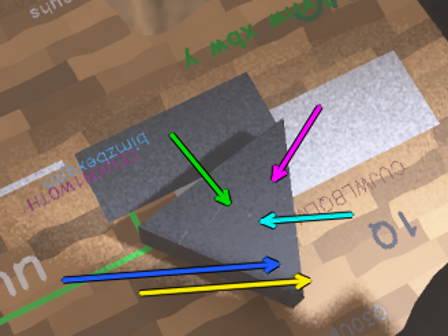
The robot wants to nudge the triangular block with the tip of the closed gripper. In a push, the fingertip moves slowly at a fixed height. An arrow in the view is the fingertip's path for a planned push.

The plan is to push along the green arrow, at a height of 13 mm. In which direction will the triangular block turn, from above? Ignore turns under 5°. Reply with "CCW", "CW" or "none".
none
